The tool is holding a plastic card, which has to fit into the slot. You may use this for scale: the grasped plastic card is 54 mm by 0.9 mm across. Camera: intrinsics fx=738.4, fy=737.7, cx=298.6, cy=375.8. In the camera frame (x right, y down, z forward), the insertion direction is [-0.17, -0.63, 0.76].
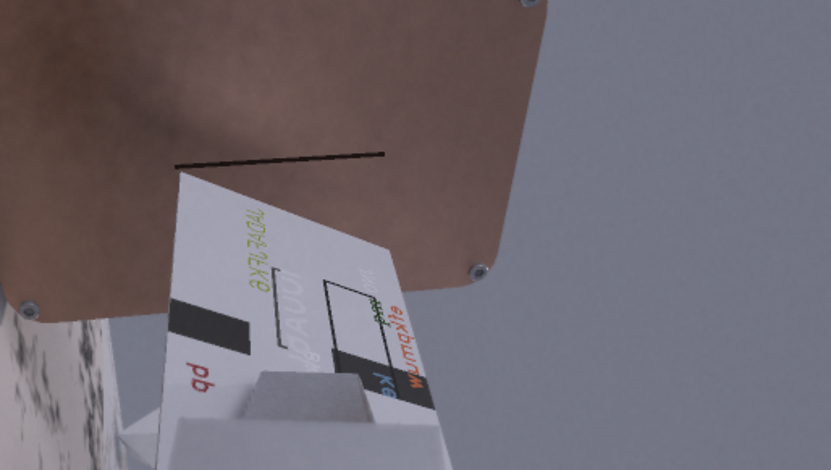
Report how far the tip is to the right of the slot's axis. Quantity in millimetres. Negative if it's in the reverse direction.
-3

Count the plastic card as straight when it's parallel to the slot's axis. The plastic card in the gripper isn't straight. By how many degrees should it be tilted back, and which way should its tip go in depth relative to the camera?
2°, tip away from the camera

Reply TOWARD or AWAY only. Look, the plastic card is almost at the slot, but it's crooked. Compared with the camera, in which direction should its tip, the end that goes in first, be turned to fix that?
AWAY

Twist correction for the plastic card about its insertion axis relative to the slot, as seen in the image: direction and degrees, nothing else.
counterclockwise 24°

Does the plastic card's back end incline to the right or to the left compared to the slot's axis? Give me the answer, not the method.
left

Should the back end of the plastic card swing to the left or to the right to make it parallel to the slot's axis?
right

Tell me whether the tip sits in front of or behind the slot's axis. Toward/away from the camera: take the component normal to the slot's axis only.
behind

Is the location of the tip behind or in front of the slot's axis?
behind

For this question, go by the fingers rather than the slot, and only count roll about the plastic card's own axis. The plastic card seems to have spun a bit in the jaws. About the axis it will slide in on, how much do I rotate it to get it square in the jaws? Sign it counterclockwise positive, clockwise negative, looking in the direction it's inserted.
25°

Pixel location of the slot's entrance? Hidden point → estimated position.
[281, 160]

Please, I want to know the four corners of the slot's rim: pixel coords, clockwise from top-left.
[178, 164], [380, 152], [380, 156], [179, 169]

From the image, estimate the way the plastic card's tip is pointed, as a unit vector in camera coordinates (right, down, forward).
[-0.08, -0.69, 0.72]

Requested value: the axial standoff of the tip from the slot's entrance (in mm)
23

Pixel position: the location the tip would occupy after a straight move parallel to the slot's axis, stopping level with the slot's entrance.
[275, 173]

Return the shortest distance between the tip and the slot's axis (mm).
4
